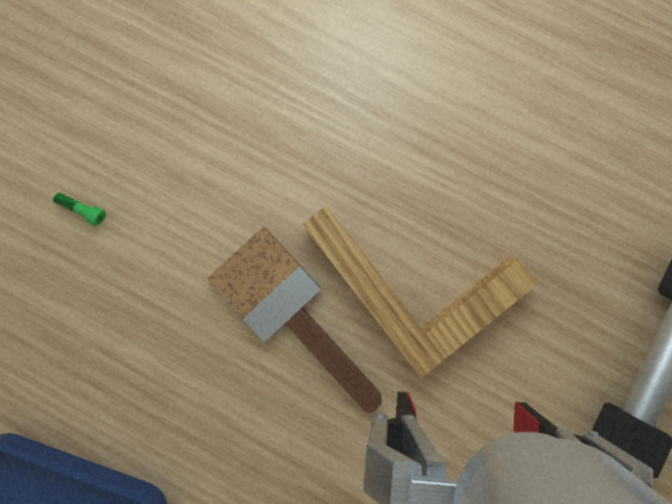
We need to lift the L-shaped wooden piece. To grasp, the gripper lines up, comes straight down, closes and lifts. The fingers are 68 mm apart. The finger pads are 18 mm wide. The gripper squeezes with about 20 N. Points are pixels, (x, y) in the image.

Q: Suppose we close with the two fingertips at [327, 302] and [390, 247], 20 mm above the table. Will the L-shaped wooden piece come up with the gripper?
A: Yes.
